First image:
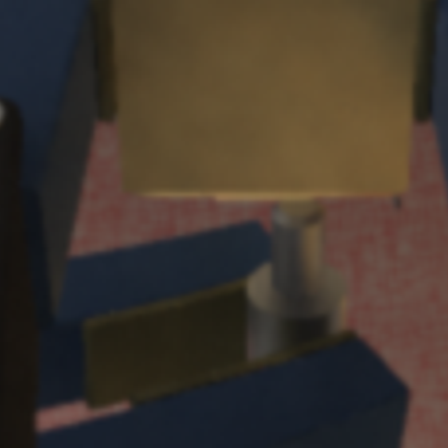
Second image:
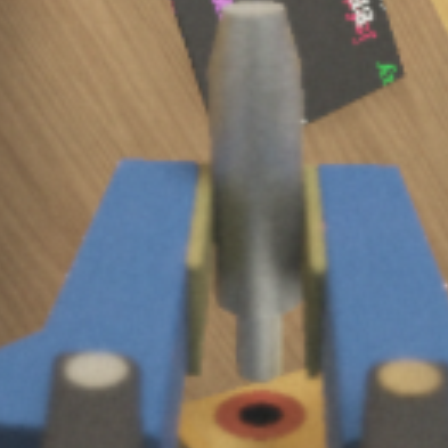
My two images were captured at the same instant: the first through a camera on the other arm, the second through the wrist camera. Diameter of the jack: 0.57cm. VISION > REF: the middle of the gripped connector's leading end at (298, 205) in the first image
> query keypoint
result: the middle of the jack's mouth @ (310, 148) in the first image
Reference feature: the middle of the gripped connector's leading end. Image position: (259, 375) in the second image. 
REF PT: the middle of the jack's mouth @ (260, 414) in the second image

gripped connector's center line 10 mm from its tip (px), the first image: (297, 280)
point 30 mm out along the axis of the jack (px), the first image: (305, 367)
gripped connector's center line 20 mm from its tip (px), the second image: (257, 227)
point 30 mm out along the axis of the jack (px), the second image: (256, 196)
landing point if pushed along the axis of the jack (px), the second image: (260, 420)
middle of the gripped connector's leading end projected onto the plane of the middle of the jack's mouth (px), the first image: (299, 151)
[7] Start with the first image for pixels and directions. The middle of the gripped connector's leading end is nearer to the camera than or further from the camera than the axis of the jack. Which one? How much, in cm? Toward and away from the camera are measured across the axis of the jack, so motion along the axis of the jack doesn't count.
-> 0.1 cm nearer
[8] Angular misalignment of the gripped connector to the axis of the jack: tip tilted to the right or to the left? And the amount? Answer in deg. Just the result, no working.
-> 0°
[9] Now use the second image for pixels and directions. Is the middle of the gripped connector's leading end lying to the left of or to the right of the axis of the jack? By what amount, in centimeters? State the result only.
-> 0.0 cm
